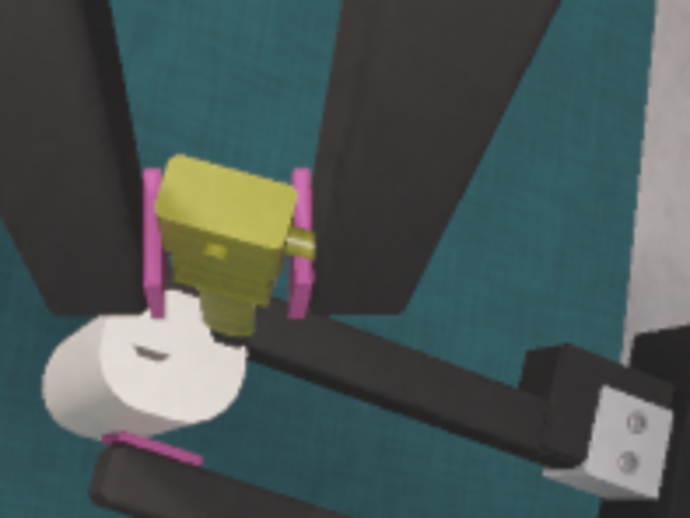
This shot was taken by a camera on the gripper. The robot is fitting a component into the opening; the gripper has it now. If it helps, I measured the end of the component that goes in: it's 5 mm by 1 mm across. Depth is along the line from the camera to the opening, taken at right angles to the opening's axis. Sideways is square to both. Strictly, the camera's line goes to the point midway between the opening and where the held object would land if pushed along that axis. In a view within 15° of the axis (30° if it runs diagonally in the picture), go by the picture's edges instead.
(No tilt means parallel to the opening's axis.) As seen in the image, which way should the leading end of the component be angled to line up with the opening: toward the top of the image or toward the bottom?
top
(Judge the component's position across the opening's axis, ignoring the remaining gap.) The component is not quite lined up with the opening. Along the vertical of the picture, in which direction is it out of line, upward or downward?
Downward
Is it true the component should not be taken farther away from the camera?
Yes
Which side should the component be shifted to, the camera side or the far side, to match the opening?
The camera side, 2 mm.
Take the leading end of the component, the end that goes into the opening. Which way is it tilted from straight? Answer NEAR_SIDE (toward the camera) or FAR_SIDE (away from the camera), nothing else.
FAR_SIDE
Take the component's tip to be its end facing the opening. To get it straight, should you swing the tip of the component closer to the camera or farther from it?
closer
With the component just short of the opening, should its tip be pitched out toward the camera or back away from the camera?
Out toward the camera
